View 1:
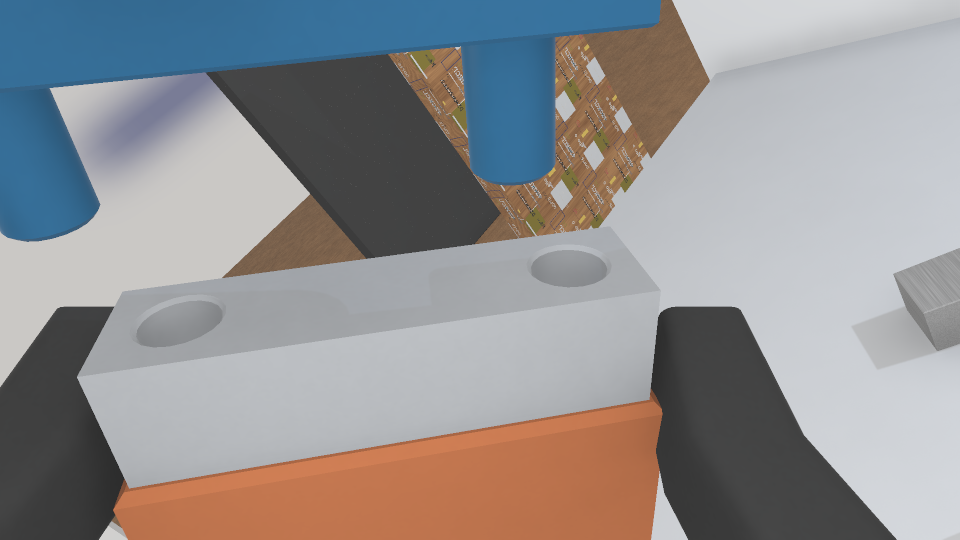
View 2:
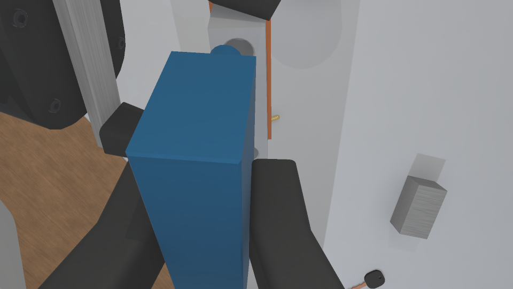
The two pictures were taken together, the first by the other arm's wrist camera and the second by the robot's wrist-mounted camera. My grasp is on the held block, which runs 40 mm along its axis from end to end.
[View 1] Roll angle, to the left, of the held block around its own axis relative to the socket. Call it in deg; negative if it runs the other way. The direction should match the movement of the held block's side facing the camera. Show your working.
Across its leading end, its midline runs from [10, 227] to [552, 164]
Matched to the socket, that would run from [3, 234] to [549, 158]
So it's rolled about 3° to the left
Answer: 3

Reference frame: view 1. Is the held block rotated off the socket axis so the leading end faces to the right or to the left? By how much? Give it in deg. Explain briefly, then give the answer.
Leading end at [289, 194]
10 mm back along its center line: [262, 86]
If it were straight, that would be at [265, 84]
The difference has a component of 3.2 px to the left
At about 12.54 px/mm, that's 3.2 / 12.54 = 0.3 mm
Its tail end leans asin(0.3 / 10) = 2° that way, so its leading end points to the right
Answer: 2° right

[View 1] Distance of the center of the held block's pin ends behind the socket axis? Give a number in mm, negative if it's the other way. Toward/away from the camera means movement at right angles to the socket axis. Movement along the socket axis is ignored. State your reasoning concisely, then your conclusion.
View 1: leading end at [289, 194], socket at [381, 290]
View 2: leading end at [229, 124], socket at [243, 110]
Let g be the gap along the axis, d the offset away from view 1's camera, and s the offset to the right in view 1
s ≈ -7.0 mm
In view 1 it looks 9.9 mm out along the axis: 0.85 g + 0.52 d + 0.03 s = 9.9
In view 2 it looks -3.5 mm across the axis (right is positive): 0.98 d + 0.2 s = -3.5
Solving: g = 13.2 mm, d = -2.1 mm
Answer: -2.1

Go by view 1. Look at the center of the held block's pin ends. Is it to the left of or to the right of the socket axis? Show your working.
Leading end at [289, 194], socket at [381, 290]
Gap along the axis ≈ 13.2 mm
Pushed straight in, it lands at [315, 314]
Its miss has a component of 69.0 px to the left
Scale that way ≈ 9.87 px/mm
Offset = 69.0 / 9.87 = 7.0 mm
Answer: Left

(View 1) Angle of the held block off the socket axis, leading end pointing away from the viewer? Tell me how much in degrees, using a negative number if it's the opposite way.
3

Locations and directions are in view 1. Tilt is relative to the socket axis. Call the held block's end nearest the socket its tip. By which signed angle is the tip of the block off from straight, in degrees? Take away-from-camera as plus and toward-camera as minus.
+3°

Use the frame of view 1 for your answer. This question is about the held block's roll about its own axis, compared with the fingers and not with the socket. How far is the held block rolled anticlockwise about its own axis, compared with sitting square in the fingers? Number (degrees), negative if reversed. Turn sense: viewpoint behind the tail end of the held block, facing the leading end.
0
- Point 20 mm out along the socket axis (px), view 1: [352, 104]
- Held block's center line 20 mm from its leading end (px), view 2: [218, 181]
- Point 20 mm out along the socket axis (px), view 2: [239, 159]
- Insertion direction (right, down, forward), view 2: [0.02, -0.73, 0.68]
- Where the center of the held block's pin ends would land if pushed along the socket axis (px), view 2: [232, 93]

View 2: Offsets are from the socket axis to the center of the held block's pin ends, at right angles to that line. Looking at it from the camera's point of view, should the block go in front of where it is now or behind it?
behind

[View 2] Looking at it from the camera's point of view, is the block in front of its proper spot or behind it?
front
